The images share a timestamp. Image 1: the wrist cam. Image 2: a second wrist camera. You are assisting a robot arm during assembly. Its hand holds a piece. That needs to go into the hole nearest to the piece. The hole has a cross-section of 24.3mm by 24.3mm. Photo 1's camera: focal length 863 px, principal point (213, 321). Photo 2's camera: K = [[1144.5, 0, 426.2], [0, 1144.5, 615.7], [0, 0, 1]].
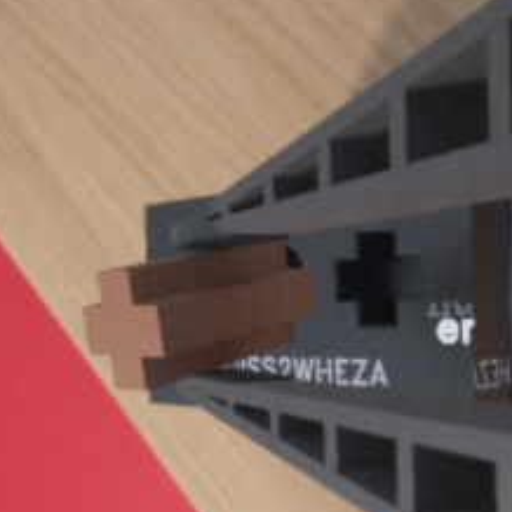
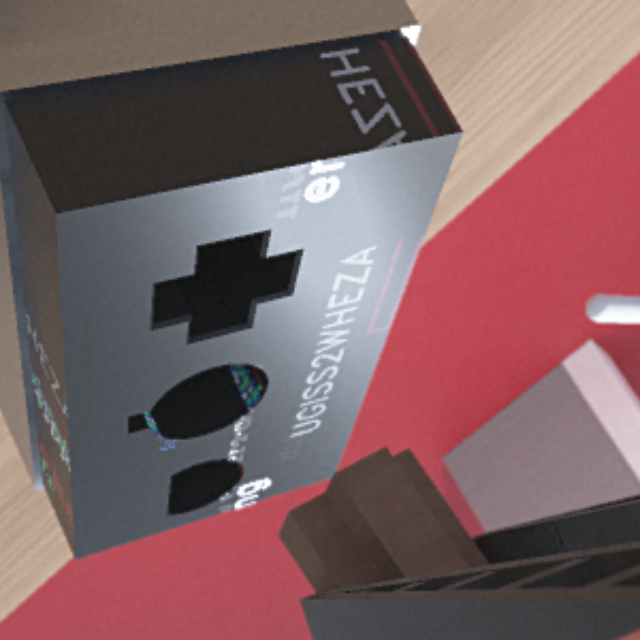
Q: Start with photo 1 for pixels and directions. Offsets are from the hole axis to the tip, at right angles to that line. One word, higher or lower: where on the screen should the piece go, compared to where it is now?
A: higher

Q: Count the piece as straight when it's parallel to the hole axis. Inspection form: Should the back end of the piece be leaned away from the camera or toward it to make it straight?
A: The back end should be leaned 3° toward the camera.

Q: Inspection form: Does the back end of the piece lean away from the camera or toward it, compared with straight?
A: The back end leans 3° away from the camera.

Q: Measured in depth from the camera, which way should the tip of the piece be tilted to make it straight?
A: Away from the camera

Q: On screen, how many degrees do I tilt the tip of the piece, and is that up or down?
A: 10°, down

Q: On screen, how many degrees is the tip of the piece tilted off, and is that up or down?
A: 10°, up

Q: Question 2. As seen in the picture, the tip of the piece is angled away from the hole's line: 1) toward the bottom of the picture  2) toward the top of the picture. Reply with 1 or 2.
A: 2

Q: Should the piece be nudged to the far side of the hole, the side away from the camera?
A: No

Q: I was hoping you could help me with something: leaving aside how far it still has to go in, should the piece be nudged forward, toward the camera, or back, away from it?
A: forward

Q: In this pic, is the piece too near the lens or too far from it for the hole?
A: Too far
